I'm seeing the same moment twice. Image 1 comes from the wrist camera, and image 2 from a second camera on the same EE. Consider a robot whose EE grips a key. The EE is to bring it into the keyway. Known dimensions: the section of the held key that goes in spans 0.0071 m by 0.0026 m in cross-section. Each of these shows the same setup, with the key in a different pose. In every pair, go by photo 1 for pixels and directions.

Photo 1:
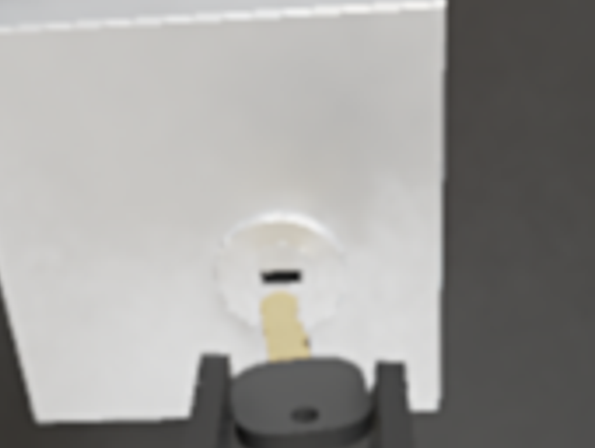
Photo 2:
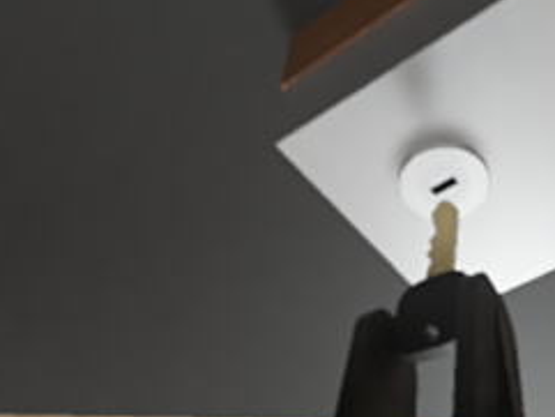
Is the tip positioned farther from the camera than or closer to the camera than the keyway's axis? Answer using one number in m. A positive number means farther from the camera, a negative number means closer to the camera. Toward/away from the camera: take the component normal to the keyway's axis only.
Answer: 0.0001
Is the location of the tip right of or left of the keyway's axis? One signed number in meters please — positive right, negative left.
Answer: -0.0001
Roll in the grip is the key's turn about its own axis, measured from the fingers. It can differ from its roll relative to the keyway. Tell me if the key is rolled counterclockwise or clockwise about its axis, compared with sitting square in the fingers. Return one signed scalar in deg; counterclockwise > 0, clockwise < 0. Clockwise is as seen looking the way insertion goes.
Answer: 6
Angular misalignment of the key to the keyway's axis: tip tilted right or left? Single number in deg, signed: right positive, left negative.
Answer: -8
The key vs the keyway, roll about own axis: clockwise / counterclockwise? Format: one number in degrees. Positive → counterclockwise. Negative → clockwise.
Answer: 0
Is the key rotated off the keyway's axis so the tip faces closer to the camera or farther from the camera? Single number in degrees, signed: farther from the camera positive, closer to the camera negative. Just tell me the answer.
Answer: 4

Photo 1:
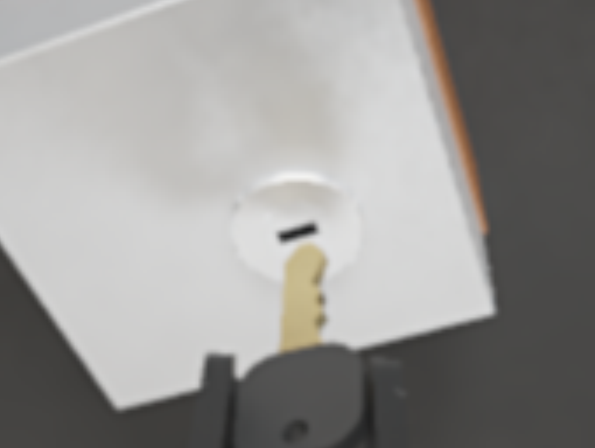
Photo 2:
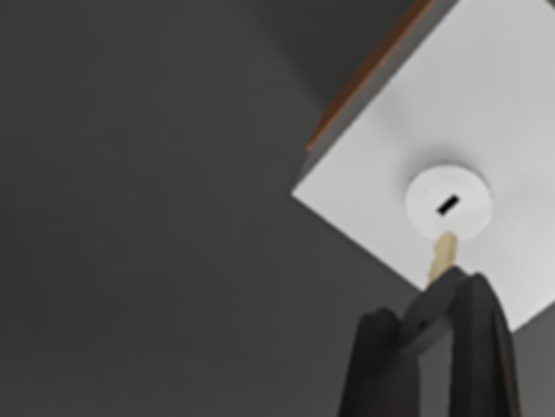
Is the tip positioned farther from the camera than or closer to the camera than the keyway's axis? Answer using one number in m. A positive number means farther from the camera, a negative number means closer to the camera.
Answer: -0.0036
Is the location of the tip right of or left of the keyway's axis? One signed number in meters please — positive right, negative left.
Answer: 0.0018
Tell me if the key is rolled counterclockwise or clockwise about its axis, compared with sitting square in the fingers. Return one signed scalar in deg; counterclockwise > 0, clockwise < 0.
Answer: 22
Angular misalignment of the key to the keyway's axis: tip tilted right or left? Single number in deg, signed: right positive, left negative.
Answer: 2
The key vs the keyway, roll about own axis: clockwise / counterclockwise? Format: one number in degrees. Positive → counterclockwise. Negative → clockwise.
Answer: 0
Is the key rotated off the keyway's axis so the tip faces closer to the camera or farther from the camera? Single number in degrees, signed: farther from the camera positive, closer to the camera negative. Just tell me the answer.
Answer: -5

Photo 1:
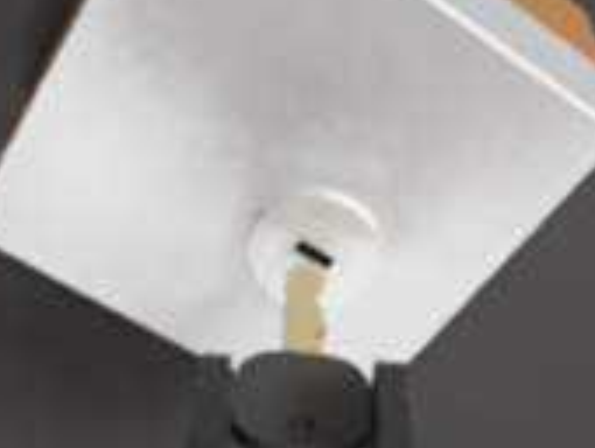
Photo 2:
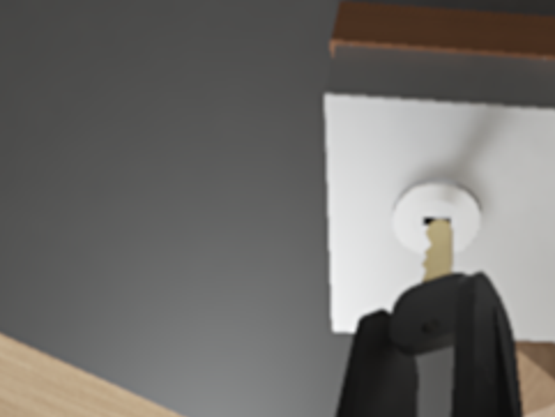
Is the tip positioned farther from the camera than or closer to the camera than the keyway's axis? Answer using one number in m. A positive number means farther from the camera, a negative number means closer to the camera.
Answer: 0.0011
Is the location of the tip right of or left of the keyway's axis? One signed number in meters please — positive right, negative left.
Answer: -0.0011
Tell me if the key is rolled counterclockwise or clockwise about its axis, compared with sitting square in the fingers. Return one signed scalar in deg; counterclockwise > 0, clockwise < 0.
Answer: -4
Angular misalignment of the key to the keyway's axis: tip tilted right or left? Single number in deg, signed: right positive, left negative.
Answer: -1
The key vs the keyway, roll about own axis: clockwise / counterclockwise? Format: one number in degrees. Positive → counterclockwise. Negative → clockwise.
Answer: 28
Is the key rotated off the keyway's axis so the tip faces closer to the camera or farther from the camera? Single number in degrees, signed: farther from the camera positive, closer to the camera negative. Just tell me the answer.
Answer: -3

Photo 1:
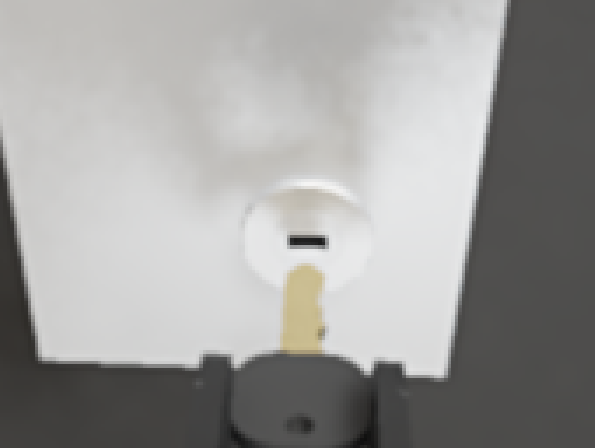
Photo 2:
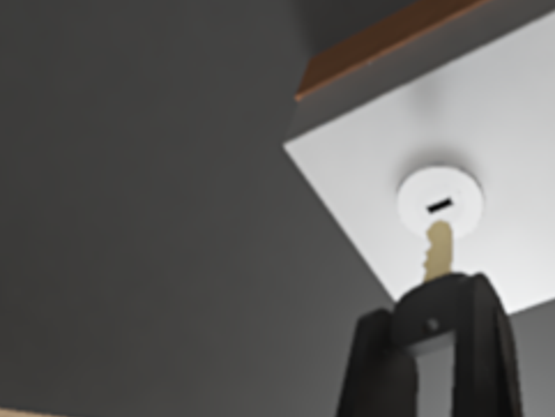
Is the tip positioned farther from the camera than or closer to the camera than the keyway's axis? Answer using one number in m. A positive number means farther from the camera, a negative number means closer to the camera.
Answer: 0.0000
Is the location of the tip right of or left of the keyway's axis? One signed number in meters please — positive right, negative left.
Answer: 0.0000
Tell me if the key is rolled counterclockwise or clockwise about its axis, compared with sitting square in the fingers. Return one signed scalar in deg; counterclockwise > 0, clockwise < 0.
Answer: 0
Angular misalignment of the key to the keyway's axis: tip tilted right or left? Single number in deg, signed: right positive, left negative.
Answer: 0
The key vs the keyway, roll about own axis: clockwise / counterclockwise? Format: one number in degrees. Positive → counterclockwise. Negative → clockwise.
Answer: 0
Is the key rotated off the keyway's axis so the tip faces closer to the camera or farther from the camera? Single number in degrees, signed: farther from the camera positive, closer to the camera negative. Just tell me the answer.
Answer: 0

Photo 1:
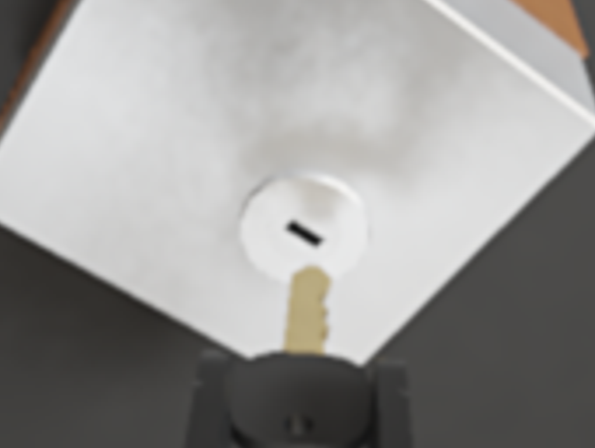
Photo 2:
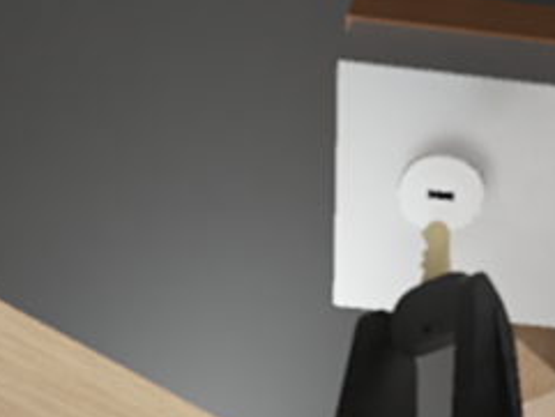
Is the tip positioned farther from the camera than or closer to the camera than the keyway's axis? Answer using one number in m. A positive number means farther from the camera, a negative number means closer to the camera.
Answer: -0.0006
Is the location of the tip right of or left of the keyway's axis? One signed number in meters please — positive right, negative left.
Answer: 0.0017
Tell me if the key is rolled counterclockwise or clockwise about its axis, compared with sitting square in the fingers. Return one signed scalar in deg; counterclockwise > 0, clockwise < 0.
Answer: 0
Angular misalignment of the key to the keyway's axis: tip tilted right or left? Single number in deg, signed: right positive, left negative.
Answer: 2
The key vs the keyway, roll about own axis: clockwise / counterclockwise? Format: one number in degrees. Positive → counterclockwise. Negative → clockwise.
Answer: 33
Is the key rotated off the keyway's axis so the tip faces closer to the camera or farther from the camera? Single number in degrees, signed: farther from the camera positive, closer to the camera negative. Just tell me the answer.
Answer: 1

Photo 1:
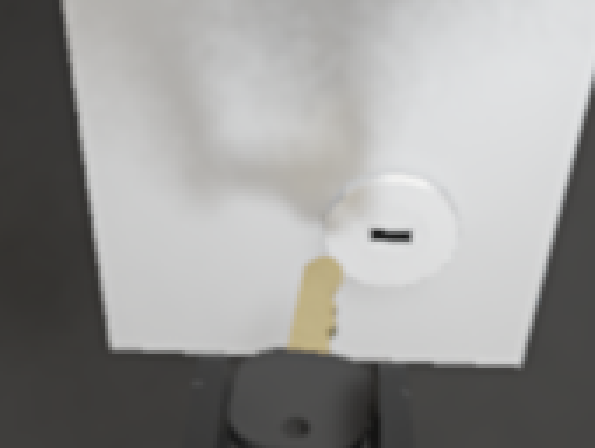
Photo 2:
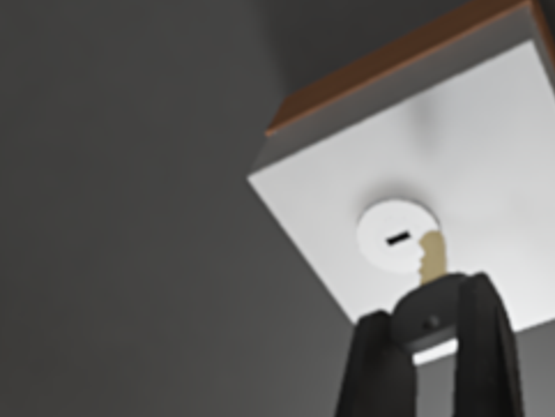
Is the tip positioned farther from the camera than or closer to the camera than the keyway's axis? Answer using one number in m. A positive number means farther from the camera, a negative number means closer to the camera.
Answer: 0.0001
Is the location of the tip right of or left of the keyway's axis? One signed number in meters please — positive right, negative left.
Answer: -0.0108
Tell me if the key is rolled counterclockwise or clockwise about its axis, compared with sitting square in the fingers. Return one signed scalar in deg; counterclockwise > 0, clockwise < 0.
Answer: 0
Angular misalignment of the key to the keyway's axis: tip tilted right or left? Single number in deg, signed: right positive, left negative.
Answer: 6
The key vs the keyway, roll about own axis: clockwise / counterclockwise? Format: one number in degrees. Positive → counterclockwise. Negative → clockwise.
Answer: 0
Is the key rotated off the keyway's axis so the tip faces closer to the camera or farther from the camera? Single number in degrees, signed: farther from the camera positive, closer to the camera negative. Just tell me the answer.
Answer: 1
